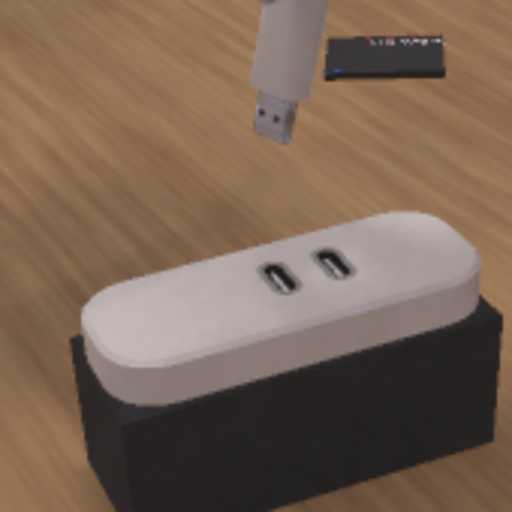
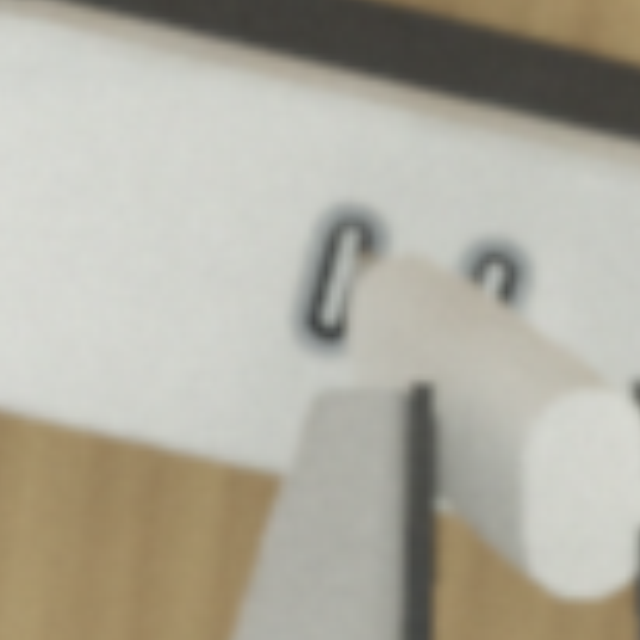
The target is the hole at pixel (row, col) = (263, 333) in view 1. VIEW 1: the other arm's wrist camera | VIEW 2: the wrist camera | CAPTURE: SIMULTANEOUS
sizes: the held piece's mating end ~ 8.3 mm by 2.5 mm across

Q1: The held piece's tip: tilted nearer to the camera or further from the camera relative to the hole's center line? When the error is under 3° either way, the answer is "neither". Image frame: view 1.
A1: nearer
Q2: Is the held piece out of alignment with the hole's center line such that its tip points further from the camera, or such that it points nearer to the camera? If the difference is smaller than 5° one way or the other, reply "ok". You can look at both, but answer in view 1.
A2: nearer
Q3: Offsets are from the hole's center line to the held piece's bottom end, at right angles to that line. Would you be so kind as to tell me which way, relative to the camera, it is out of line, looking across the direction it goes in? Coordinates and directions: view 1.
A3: Away from the camera
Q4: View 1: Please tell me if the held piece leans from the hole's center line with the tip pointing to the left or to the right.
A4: left
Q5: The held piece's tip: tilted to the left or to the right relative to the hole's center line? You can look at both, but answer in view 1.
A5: left
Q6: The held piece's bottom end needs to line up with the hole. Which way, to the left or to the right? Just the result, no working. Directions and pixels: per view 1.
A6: right
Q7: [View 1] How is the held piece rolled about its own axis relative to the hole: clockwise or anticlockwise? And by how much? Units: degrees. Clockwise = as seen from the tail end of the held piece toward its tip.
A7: anticlockwise, 15°
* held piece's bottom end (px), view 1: (271, 137)
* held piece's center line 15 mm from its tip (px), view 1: (289, 40)
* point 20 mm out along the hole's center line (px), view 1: (332, 153)
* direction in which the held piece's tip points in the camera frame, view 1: [-0.16, 0.87, 0.46]
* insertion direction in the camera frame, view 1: [0.07, 0.76, 0.65]
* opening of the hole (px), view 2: (484, 314)
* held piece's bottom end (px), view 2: (369, 317)
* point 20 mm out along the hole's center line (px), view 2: (487, 409)
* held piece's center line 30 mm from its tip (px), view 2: (542, 457)
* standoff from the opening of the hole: 22.8 mm
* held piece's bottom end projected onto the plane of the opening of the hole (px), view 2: (378, 219)
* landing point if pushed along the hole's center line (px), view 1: (276, 262)
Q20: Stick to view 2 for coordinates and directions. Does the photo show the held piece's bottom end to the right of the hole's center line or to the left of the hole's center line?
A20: left
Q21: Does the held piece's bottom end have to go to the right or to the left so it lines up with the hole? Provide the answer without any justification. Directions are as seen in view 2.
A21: right
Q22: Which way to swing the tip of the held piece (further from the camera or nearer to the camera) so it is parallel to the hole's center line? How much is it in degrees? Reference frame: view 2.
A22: nearer, 3°
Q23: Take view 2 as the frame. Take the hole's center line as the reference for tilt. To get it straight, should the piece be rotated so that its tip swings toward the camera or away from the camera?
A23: Toward the camera
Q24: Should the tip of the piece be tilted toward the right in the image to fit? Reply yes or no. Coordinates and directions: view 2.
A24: yes
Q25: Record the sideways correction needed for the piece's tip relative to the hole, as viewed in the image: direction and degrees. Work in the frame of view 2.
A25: Right, 18°
